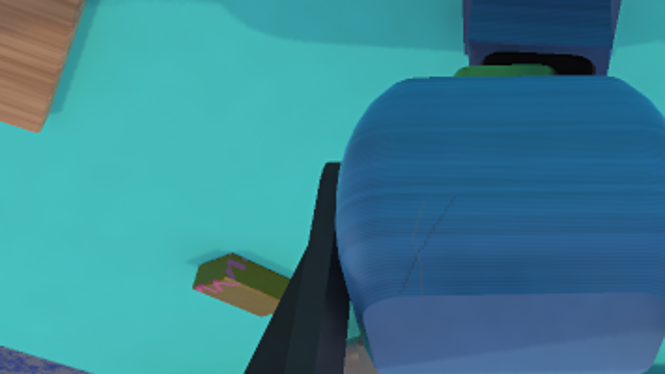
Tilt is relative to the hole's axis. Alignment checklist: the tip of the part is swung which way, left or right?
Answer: left

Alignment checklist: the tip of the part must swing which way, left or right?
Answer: right

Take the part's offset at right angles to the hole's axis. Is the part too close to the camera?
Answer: Yes.

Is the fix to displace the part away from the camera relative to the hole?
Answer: Yes

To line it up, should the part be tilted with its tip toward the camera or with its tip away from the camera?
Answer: Tilt it 3° with its tip toward the camera.

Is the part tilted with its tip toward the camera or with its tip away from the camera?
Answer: It's tilted 3° with its tip away from the camera.

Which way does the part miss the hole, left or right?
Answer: left

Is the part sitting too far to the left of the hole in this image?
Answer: Yes
